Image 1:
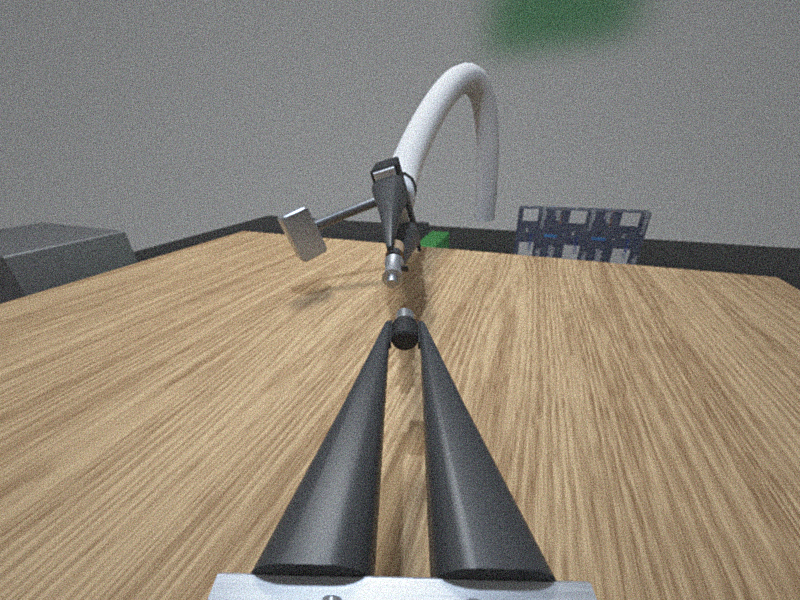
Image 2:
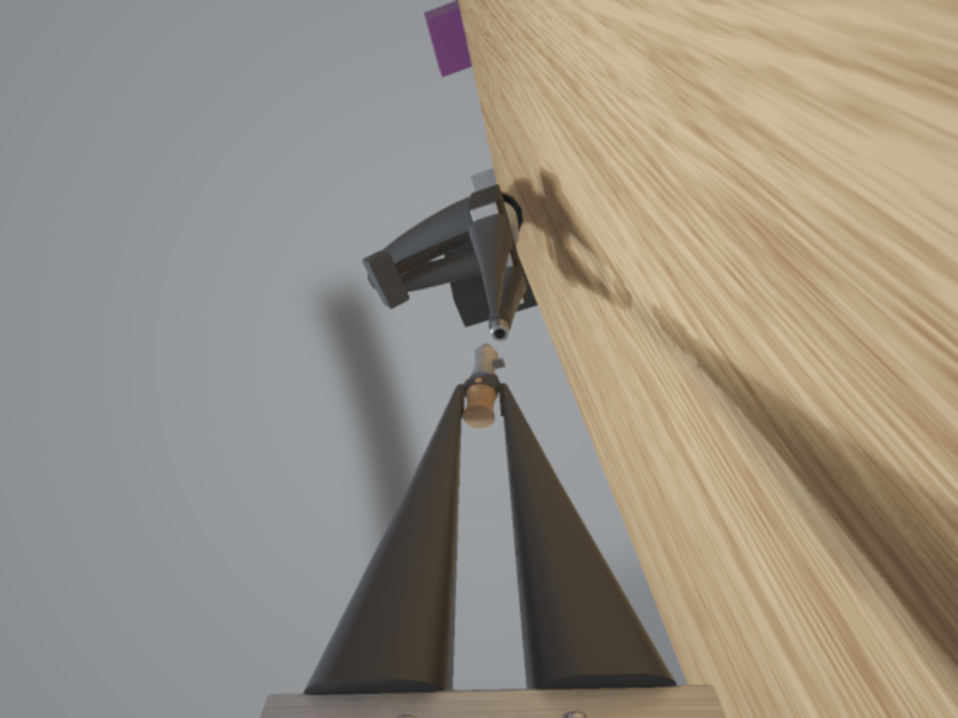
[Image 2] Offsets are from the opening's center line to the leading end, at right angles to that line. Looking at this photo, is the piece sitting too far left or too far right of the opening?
It's sitting too far left.

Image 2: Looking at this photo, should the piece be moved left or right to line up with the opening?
It should be moved right.

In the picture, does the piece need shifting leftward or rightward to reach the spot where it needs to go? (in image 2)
It needs shifting rightward.

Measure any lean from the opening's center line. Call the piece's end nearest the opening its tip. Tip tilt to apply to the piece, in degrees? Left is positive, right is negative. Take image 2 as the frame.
+2°

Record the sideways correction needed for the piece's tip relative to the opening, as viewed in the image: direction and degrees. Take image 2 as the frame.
Left, 2°

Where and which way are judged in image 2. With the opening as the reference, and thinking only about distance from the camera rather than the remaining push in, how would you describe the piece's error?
Closer to the camera than the target

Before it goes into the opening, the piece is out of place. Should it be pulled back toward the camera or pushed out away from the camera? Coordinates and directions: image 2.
Pushed out

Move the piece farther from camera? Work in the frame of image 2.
Yes

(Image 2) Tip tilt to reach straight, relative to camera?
2° away from the camera.
